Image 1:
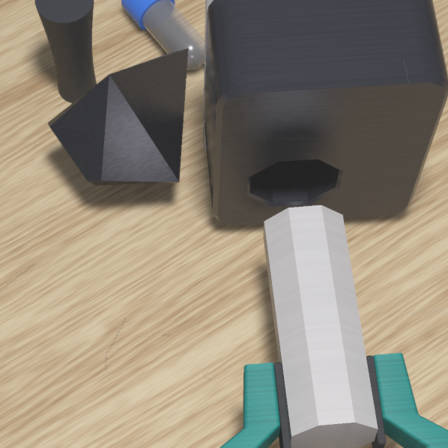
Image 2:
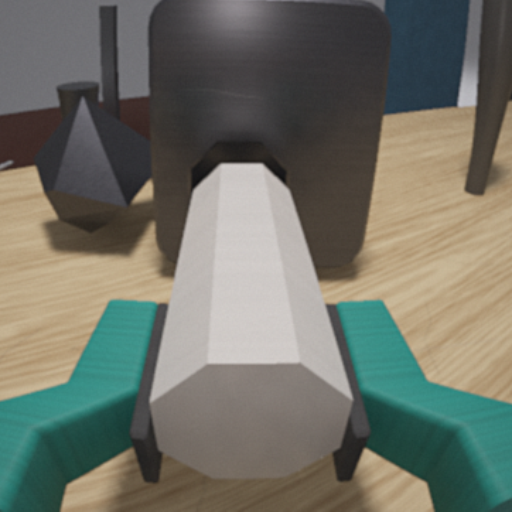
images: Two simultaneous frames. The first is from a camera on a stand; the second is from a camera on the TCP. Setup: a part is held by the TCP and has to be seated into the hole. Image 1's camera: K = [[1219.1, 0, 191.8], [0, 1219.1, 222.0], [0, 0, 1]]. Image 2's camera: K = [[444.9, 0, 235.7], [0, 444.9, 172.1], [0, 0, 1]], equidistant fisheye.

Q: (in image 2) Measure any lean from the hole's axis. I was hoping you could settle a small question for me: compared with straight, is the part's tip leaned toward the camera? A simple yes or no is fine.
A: No
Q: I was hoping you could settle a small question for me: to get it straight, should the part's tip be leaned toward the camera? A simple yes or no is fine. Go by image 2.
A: Yes
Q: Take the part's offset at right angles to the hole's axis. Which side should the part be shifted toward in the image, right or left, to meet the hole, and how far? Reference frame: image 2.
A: Left, 0.8 mm
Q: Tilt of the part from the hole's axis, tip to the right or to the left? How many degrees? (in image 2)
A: 0°
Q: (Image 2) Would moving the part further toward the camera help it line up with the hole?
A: No
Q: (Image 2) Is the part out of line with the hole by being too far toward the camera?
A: Yes
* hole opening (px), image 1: x=294, y=183
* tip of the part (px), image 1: x=302, y=226
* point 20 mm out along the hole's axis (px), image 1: x=300, y=235
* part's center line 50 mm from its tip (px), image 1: x=322, y=363
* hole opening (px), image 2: x=238, y=189
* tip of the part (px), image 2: x=241, y=208
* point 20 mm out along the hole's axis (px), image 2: x=238, y=219
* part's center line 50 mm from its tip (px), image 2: x=246, y=320
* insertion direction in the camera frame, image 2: [0.00, -0.37, 0.93]
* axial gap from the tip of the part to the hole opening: 17.4 mm
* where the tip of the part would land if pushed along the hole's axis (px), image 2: x=240, y=184
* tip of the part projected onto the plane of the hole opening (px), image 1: x=296, y=181
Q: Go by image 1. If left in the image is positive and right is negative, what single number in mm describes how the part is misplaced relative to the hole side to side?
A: -0.9 mm
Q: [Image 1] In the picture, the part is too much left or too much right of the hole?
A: Too much right
